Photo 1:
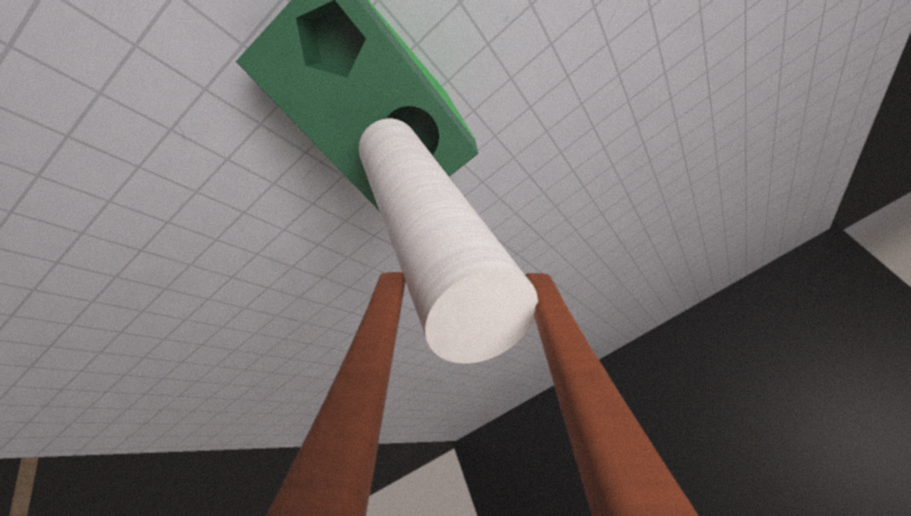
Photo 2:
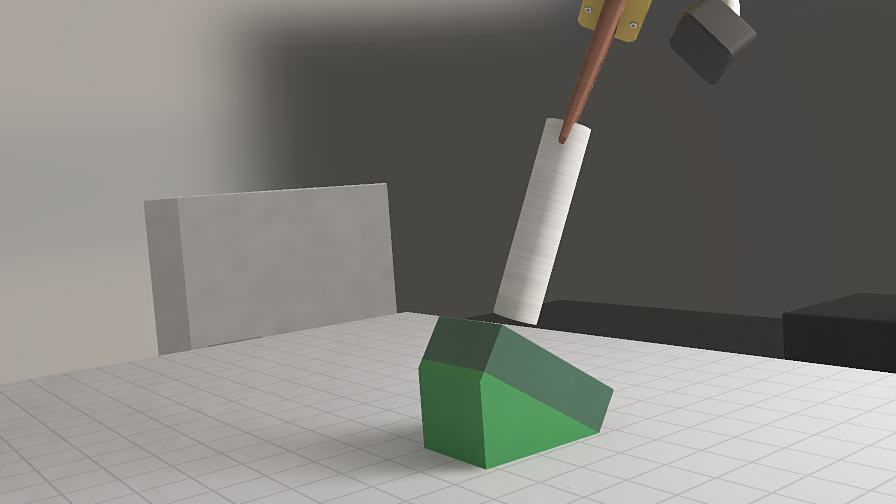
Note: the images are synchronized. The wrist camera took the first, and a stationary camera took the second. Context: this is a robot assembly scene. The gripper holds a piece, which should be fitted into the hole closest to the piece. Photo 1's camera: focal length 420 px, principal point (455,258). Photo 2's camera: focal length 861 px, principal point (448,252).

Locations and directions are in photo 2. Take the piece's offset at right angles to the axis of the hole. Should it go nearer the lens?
Yes
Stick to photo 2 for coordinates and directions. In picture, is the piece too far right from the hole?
No
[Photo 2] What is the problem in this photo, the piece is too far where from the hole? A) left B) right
A
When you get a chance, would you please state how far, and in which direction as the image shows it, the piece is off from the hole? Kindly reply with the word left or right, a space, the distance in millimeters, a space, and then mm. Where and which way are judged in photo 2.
left 2.8 mm
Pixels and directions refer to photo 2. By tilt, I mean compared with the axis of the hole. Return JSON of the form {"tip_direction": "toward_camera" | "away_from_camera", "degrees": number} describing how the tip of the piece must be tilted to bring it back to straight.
{"tip_direction": "toward_camera", "degrees": 17}
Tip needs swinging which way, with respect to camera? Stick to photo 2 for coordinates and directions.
Toward the camera.
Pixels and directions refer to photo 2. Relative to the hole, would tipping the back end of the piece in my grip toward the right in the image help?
Yes
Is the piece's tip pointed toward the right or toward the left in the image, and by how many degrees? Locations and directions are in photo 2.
Toward the right, 5°
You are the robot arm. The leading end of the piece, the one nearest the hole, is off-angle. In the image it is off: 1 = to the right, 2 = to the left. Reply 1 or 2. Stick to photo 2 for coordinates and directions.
1
